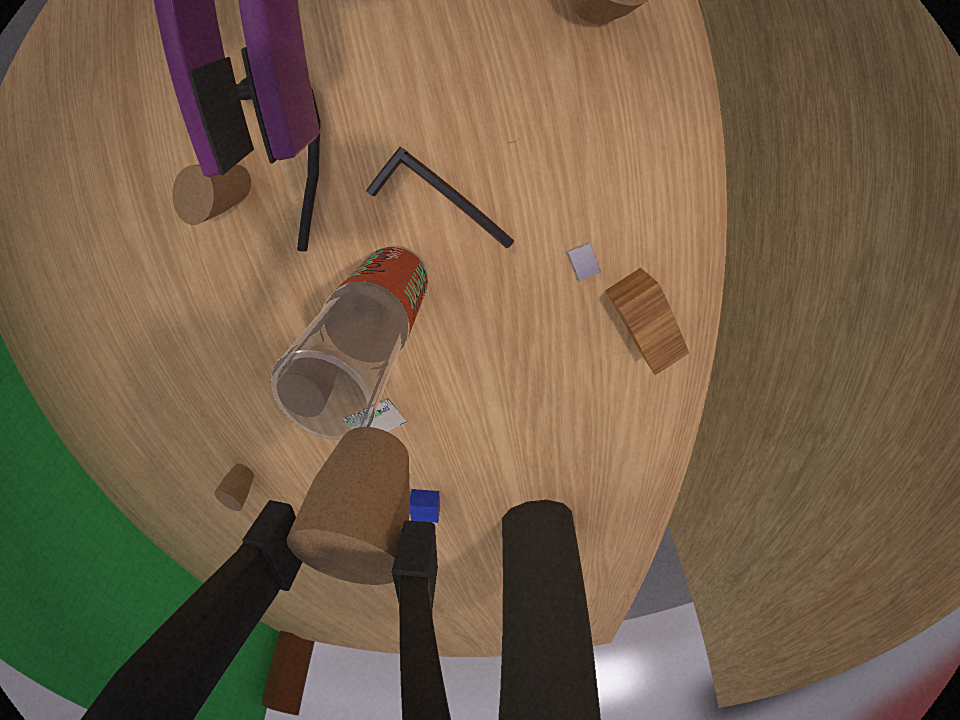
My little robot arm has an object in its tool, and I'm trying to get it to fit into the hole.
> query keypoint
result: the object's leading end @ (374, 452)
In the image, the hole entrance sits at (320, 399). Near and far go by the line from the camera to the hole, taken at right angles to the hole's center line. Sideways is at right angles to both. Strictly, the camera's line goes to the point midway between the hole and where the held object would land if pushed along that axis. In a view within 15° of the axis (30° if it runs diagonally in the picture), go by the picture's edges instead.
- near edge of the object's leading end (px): (385, 431)
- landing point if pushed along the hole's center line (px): (375, 449)
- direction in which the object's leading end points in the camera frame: [0.02, -0.54, 0.84]
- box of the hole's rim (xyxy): [276, 357, 367, 436]
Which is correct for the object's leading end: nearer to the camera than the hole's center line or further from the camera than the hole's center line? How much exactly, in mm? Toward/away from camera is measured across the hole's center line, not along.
further, 12 mm
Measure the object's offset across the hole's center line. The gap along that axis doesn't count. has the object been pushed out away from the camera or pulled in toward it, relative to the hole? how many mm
pushed out away from the camera, 12 mm
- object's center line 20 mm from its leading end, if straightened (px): (361, 495)
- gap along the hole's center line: 1 mm
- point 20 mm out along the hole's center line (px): (298, 440)
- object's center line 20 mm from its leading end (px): (361, 495)
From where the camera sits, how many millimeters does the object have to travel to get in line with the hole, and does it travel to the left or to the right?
25 mm, to the left
